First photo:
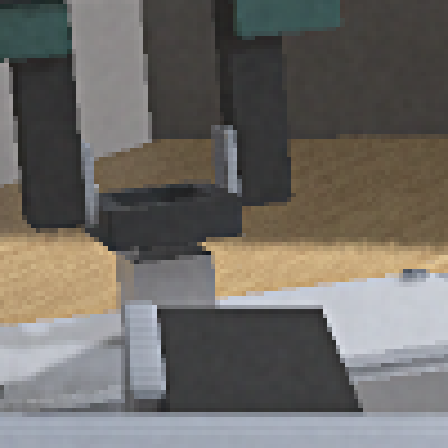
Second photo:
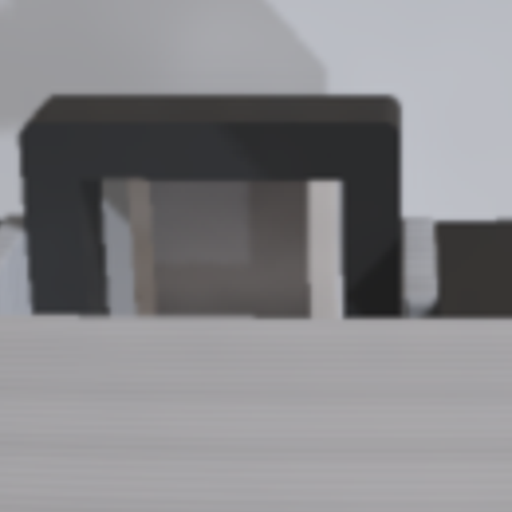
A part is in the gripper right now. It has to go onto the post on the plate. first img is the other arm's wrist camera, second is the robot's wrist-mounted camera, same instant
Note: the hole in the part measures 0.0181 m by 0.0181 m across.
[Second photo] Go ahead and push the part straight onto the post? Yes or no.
Yes. It's lined up and straight, so slide it straight on.
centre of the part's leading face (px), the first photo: (160, 234)
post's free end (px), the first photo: (162, 242)
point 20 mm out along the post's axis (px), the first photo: (154, 142)
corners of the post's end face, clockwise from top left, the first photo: (126, 241), (183, 234), (199, 243), (140, 251)
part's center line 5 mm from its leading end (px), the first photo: (158, 209)
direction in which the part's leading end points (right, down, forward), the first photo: [0.09, 0.98, 0.16]
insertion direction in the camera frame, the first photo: [0.08, 0.98, 0.16]
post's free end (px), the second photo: (230, 251)
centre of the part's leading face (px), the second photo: (225, 264)
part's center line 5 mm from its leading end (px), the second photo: (217, 288)
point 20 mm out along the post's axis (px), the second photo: (199, 357)
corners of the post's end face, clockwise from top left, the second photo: (149, 175), (308, 176), (310, 324), (156, 323)
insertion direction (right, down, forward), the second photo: [0.00, -0.27, 0.96]
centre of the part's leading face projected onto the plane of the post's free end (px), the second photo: (227, 256)
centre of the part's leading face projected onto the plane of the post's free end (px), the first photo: (161, 243)
